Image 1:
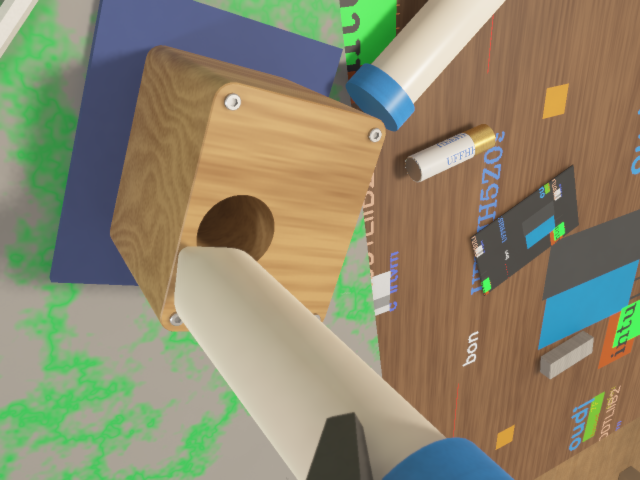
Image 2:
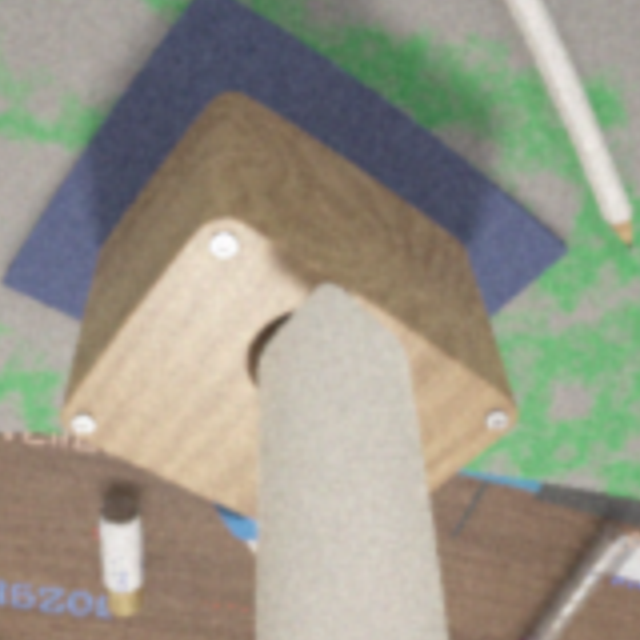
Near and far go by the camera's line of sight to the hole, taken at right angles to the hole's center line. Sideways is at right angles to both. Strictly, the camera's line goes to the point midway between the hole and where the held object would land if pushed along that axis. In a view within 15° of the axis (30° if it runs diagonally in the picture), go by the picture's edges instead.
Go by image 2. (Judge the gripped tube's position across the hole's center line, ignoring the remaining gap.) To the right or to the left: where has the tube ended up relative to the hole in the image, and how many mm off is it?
To the right, 4 mm

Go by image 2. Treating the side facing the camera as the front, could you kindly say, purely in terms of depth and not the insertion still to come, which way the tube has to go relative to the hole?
Toward the back

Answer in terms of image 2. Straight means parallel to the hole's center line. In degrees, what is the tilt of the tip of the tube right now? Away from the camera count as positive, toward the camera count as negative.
-2.0°

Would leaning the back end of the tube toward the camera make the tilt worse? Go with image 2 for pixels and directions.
No
